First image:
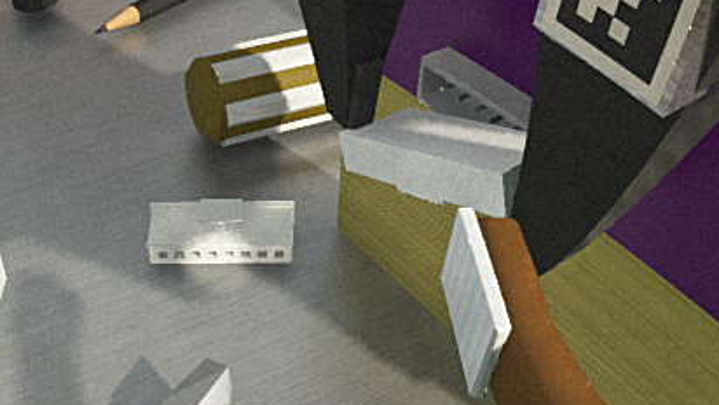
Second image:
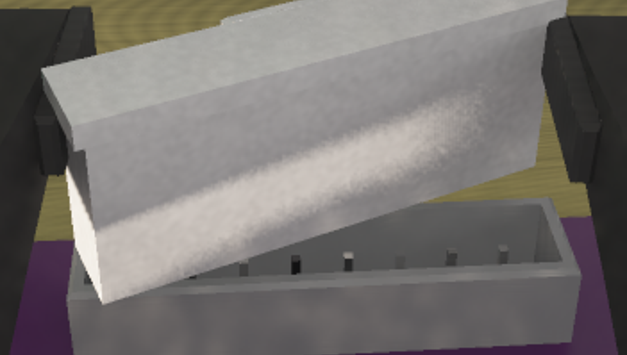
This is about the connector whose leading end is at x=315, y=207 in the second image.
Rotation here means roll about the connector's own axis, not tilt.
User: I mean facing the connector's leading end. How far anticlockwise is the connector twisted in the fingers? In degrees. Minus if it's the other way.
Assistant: -26
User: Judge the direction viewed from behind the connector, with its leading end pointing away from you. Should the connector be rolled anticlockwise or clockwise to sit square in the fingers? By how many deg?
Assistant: 26 degrees clockwise
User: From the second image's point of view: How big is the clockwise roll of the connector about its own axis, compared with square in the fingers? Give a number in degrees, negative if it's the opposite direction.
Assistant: -26
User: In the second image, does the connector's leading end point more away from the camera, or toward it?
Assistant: away
